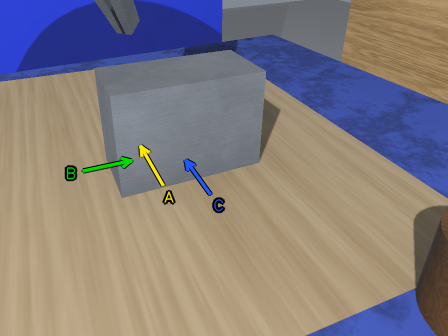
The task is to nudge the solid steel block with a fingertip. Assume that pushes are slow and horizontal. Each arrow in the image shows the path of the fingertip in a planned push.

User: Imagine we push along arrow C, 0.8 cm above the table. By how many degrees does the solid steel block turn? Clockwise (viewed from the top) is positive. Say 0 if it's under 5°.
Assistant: 0
